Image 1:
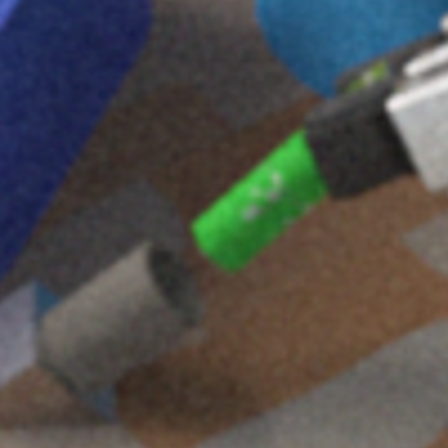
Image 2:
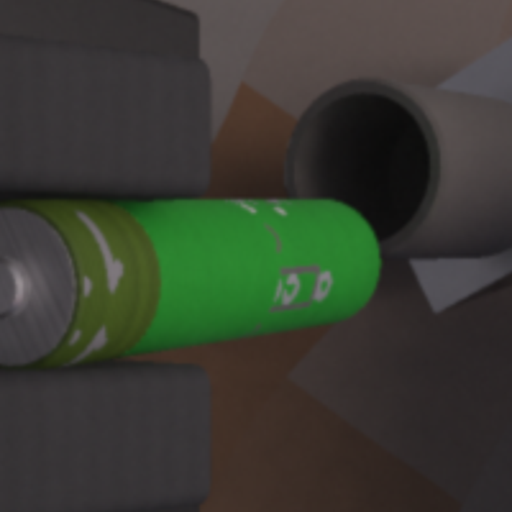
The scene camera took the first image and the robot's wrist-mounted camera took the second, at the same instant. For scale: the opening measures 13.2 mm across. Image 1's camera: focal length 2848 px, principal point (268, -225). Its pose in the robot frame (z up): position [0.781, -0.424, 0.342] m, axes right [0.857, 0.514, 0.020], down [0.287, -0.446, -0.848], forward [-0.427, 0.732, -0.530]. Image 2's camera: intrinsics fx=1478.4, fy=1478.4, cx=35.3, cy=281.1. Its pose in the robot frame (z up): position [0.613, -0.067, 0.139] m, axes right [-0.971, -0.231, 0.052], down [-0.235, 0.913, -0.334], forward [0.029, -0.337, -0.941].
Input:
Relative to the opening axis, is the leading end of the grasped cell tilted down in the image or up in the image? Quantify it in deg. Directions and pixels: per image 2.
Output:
Up, 1 degree
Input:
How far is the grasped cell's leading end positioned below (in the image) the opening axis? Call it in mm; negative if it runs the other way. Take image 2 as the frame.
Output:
8
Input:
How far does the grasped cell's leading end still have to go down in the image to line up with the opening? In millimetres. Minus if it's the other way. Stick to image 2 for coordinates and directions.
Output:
-8
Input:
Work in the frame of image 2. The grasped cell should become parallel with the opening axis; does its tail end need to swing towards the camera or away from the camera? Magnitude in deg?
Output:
Away, 6 degrees
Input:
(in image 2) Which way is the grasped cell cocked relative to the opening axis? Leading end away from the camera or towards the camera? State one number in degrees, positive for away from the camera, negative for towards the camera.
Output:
6
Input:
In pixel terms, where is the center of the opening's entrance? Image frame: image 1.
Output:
(175, 282)
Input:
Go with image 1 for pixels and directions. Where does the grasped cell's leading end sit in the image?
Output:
(216, 248)
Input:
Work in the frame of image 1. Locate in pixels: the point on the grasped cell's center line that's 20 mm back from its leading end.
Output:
(300, 174)
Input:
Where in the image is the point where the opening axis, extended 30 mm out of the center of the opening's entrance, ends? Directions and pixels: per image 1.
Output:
(314, 185)
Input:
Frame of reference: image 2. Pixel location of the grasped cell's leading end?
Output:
(322, 261)
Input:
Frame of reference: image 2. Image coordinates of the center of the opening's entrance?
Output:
(360, 169)
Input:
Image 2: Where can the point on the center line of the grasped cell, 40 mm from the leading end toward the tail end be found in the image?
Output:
(47, 283)
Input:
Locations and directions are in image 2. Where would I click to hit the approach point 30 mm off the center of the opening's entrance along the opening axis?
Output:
(152, 153)
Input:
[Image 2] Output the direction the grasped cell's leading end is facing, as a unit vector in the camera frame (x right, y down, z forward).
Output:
[0.58, -0.05, 0.81]
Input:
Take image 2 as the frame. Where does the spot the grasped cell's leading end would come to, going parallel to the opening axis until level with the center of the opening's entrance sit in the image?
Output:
(357, 261)
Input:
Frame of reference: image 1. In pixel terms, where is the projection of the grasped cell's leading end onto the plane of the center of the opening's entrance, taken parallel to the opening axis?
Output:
(189, 266)
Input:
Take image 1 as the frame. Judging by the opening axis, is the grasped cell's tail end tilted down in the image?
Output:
No
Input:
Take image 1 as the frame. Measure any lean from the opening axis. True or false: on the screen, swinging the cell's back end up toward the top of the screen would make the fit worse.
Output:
True
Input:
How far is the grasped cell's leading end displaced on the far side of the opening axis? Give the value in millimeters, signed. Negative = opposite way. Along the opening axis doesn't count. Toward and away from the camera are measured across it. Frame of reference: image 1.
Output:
8
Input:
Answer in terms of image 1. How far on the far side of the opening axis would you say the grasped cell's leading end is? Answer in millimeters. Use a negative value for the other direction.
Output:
8
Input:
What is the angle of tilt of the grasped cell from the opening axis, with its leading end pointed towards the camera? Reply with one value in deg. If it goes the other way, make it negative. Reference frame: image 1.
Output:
1
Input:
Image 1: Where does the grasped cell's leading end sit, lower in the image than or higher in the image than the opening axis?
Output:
Higher
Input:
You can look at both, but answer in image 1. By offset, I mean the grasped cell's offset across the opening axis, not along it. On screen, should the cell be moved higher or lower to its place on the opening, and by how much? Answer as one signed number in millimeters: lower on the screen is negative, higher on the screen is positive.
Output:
-1 mm
